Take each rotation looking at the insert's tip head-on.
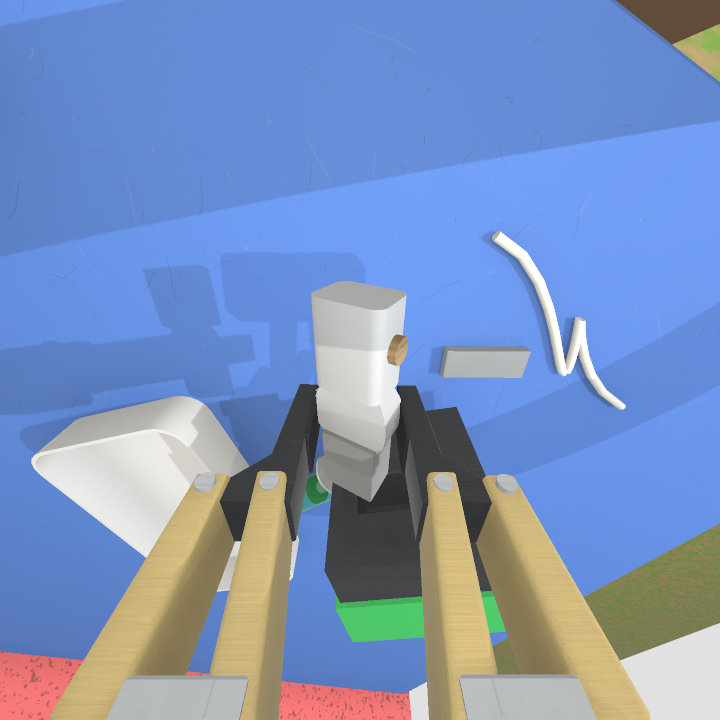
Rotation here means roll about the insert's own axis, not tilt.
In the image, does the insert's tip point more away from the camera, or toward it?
away

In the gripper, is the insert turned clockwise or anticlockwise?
anticlockwise
